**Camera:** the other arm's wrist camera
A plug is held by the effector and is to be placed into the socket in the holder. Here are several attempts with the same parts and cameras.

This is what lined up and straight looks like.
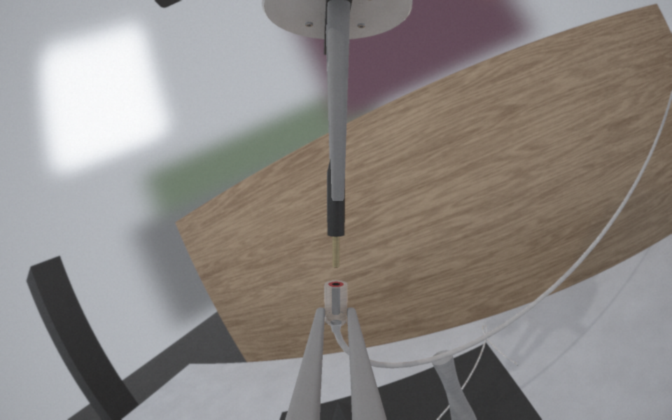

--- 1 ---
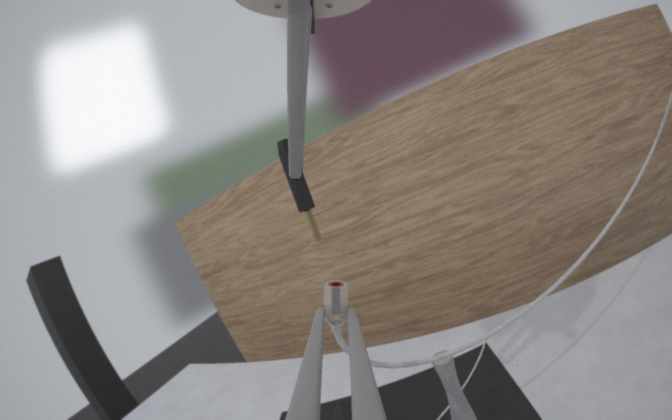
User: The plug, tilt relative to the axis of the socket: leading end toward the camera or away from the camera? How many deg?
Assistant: toward, 1°
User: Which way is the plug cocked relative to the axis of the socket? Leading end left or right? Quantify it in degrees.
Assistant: right, 20°
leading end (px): (318, 240)
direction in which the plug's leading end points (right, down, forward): [0.34, 0.94, 0.10]

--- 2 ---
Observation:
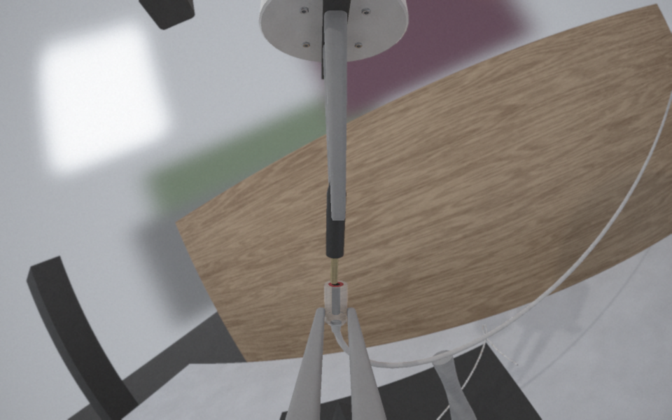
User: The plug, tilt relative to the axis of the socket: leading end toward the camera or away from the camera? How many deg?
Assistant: away, 14°
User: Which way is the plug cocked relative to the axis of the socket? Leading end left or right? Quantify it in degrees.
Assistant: left, 1°
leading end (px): (333, 282)
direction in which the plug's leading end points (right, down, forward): [-0.03, 0.94, 0.35]

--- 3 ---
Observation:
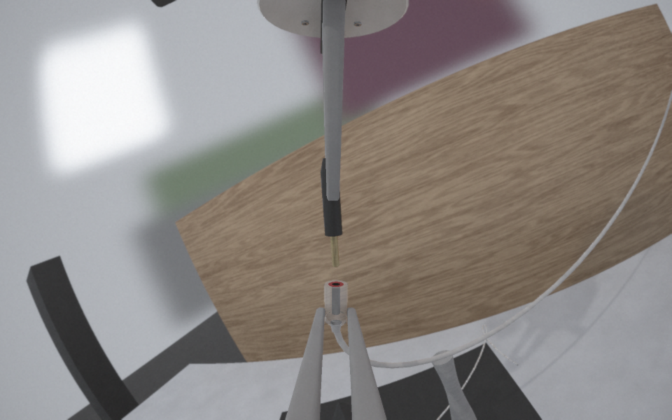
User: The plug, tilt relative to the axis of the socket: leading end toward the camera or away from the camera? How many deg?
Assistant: away, 2°
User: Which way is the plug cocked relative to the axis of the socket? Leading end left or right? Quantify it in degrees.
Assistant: right, 4°
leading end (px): (335, 266)
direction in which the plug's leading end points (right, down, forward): [0.07, 0.99, 0.15]

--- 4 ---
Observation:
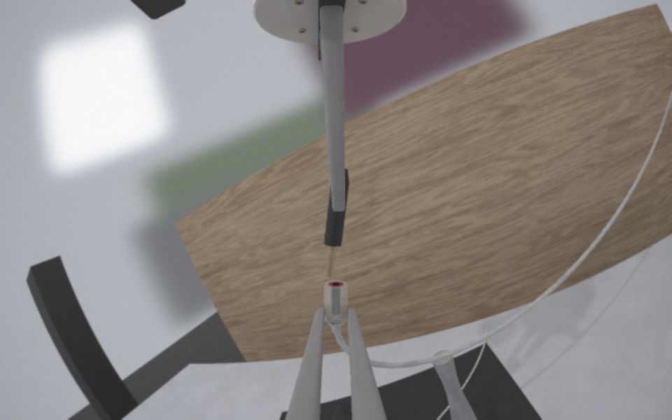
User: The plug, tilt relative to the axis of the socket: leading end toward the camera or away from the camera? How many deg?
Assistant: 0°
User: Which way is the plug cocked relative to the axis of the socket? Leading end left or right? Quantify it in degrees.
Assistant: left, 7°
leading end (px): (328, 276)
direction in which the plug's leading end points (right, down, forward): [-0.12, 0.99, 0.12]

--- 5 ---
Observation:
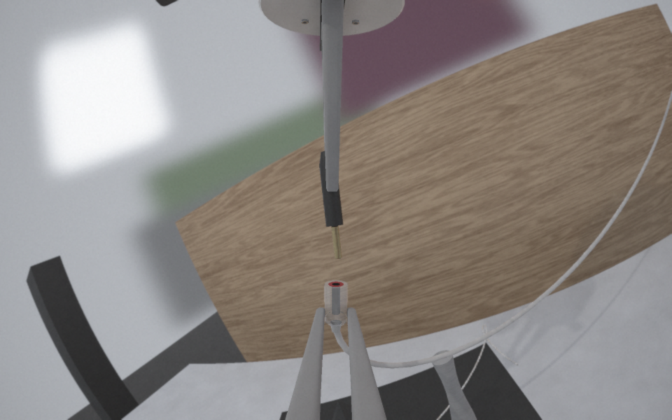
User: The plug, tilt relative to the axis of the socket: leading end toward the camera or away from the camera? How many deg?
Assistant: toward, 6°
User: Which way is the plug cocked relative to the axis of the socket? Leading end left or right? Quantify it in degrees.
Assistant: right, 7°
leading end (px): (338, 258)
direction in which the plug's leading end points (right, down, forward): [0.11, 0.99, 0.01]

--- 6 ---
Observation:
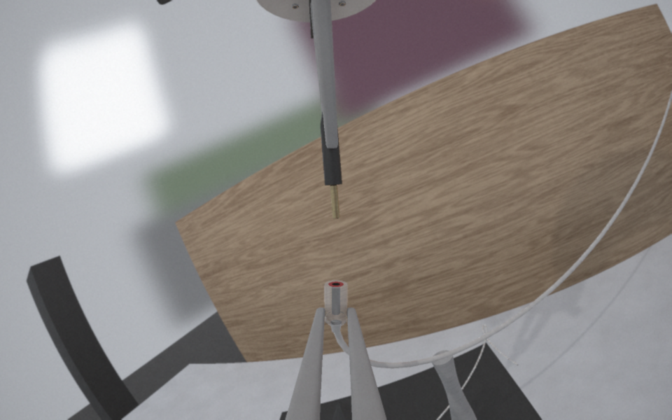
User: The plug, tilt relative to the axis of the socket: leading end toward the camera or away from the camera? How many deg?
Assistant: toward, 5°
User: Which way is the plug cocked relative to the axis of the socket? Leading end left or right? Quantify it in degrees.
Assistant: right, 5°
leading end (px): (336, 218)
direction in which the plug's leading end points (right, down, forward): [0.08, 1.00, 0.04]

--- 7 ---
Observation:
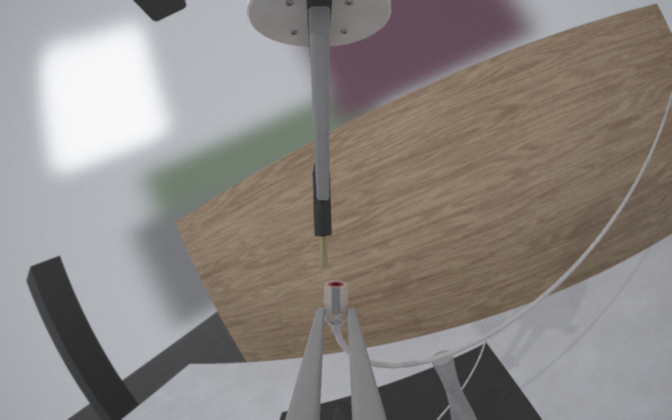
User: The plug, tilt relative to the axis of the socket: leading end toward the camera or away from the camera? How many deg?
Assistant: toward, 3°
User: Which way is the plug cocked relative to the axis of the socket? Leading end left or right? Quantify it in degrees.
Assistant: right, 2°
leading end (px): (324, 267)
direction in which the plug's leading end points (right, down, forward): [0.03, 1.00, 0.07]
